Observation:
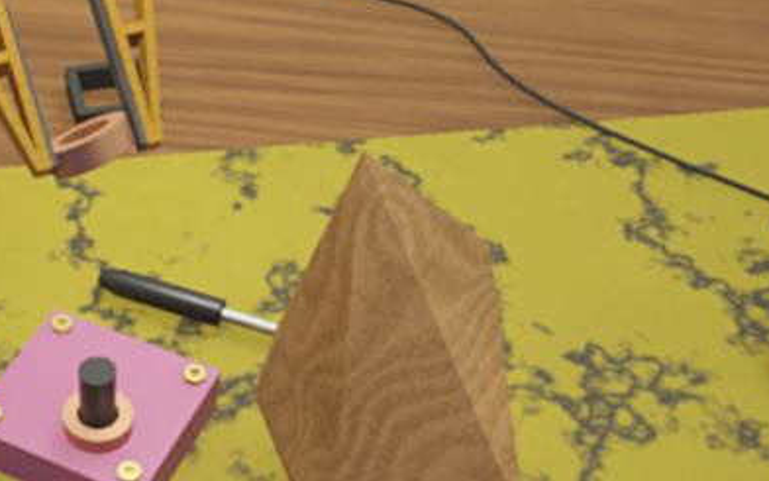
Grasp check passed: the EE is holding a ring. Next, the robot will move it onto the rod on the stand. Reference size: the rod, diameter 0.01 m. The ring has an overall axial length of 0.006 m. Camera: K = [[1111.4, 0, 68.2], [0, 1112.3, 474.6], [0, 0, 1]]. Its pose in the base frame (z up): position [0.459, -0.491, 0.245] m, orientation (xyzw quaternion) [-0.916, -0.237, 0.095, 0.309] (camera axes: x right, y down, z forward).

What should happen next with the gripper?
Swing the ring's tail end 22.6° right and 23.3° towards the camera, pivoting on its lower end. Shift the ring 3.0 mm towards the camera. Then slide it straight on.

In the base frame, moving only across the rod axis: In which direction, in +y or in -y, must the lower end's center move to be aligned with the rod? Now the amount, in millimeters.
-y, 2.6 mm

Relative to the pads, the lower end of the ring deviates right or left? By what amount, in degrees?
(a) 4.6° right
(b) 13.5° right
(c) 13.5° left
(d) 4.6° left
b

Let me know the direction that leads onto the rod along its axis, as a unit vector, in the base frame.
[0.00, 0.00, -1.00]

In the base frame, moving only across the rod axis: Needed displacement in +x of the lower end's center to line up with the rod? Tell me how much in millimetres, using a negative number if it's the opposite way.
1.6

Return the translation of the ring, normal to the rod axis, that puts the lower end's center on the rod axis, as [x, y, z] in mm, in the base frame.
[1.6, -2.6, 0.0]

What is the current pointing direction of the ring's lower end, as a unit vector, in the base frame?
[0.51, -0.13, -0.85]
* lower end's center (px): (94, 159)
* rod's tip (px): (97, 370)
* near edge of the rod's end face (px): (97, 384)
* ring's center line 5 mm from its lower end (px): (85, 137)
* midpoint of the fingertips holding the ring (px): (98, 159)
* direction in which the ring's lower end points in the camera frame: [0.40, 0.80, 0.44]
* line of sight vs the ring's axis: 77.8°
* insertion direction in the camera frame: [0.03, 0.61, 0.79]
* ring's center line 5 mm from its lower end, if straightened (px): (94, 139)
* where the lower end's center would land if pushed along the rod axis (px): (97, 361)
